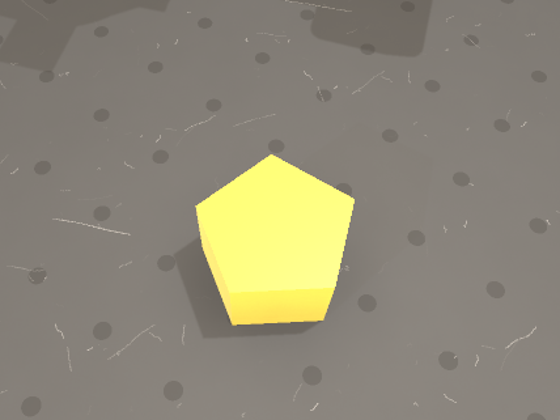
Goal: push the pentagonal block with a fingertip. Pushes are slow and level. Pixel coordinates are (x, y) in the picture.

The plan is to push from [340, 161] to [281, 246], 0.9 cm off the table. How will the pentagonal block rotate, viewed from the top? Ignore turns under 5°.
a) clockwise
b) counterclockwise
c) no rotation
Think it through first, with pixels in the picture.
In the picture, it goes mostly down.
The center of mass is at [275, 246]. Projected to the push's height, it's at [274, 257].
The push's line passes through the center of mass.
Pushing down, through the center of mass, slides it with almost no turn.
Answer: c
